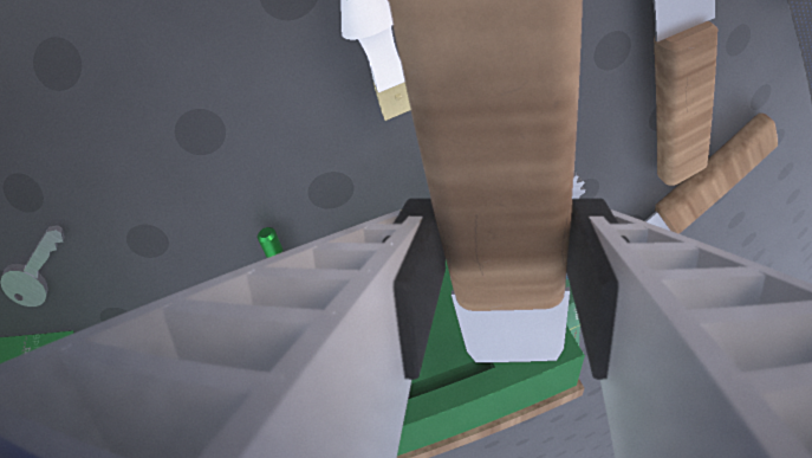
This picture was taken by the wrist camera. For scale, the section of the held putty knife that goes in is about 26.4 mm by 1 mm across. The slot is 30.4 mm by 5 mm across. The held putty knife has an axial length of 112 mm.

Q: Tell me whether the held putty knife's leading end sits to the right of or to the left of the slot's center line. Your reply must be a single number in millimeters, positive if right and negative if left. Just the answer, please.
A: 21.0
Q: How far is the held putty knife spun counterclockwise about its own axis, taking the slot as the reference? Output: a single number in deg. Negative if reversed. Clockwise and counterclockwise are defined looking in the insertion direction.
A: -24
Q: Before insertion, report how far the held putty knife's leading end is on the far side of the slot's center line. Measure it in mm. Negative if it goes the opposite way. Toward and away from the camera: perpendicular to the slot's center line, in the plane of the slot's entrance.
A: -6.1
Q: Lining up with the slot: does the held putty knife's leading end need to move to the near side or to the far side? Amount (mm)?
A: 6.1 mm to the far side
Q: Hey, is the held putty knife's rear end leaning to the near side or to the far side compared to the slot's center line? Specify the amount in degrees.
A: 1 deg to the near side
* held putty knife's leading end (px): x=516, y=360
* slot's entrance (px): x=449, y=377
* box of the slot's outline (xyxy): [403, 355, 495, 399]
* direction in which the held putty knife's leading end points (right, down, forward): [0.05, 0.67, 0.74]
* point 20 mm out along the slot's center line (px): x=441, y=349
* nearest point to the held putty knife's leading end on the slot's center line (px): x=442, y=352
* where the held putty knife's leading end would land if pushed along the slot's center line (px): x=516, y=385
